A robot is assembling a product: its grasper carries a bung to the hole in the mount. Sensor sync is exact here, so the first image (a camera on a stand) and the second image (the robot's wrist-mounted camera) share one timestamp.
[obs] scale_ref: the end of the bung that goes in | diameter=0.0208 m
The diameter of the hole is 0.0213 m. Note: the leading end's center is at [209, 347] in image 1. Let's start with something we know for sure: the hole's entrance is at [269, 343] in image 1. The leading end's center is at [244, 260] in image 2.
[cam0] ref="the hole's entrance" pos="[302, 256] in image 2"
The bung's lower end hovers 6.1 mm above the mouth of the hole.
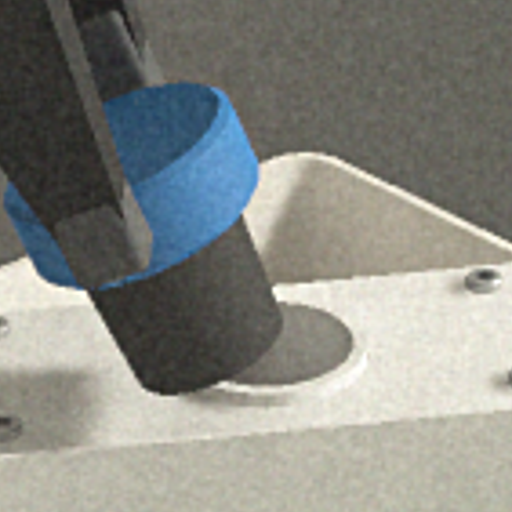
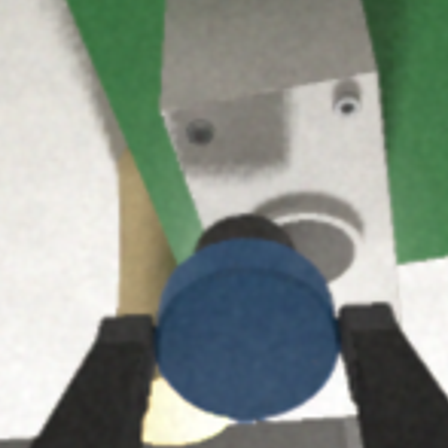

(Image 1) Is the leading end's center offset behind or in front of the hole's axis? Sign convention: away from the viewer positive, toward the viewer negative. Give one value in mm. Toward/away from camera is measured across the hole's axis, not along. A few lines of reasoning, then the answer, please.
Image 1: leading end at [209, 347], hole at [269, 343]
Image 2: leading end at [244, 260], hole at [302, 256]
Let g be the gap along the axis, d the offset away from image 1's camera, and s the offset to the right in image 1
s ≈ -7.4 mm
In image 1 it looks -0.3 mm out along the axis: 0.86 g + 0.5 d + 0.01 s = -0.3
In image 2 it looks -10.7 mm across the axis (right is positive): 1.0 d - 0.04 s = -10.7
Solving: g = 6.1 mm, d = -11.0 mm
Answer: -11.0
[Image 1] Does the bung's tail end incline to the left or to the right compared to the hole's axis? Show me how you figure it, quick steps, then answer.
Leading end at [209, 347]
20 mm back along its center line: [144, 212]
If it were straight, that would be at [204, 200]
The difference has a component of 60.5 px to the left
At about 8.47 px/mm, that's 60.5 / 8.47 = 7.1 mm
Its tail end leans asin(7.1 / 20) = 21° that way, so its leading end points to the right
Answer: left
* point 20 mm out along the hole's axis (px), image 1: [265, 201]
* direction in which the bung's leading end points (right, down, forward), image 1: [0.43, 0.78, 0.46]
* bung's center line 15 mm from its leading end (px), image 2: [246, 302]
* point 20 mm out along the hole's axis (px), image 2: [310, 340]
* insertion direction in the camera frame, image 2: [-0.04, -0.75, 0.66]
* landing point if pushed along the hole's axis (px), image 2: [243, 236]
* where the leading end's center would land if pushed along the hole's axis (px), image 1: [211, 390]
